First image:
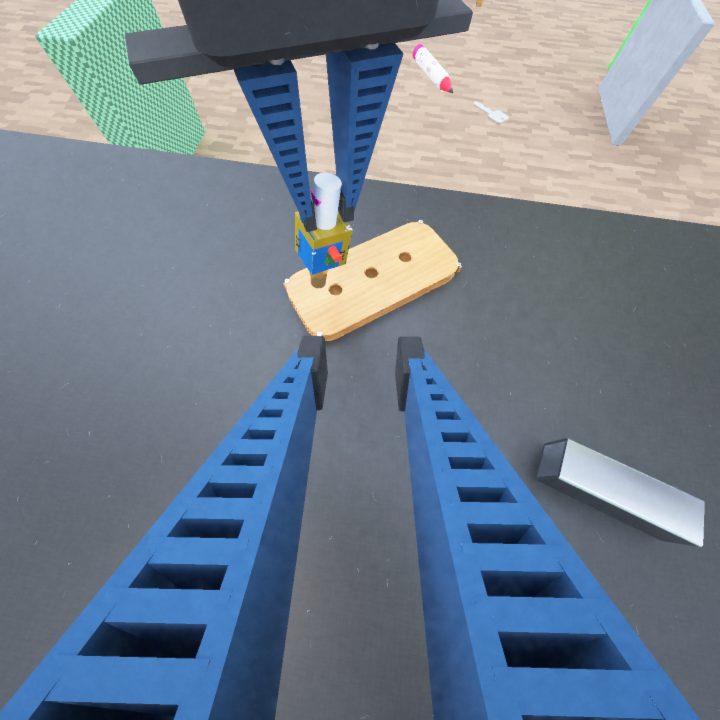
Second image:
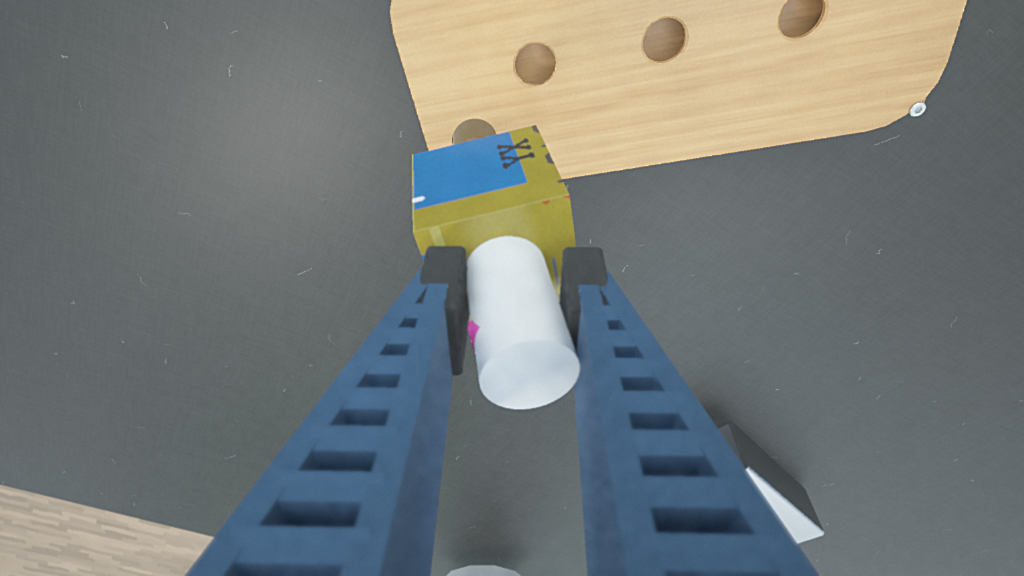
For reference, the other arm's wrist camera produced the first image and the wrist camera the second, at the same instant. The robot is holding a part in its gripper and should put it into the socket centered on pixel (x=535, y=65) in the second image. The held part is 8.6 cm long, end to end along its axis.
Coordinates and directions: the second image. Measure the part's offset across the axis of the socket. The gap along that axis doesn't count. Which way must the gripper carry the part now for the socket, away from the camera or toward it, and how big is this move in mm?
Toward the camera, 12.2 mm.
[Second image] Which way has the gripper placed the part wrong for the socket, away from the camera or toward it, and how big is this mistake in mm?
Away from the camera, 12.2 mm.
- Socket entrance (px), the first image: (335, 289)
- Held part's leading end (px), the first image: (318, 282)
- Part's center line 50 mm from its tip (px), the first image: (322, 233)
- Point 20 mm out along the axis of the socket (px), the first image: (334, 275)
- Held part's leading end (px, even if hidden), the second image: (474, 139)
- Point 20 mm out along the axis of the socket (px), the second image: (536, 87)
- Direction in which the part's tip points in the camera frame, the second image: [-0.15, -0.63, 0.76]
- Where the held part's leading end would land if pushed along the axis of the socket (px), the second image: (481, 100)
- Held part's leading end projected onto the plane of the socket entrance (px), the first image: (321, 303)
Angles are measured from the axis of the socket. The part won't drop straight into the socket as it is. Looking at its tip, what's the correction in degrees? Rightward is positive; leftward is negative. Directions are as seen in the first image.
+10°
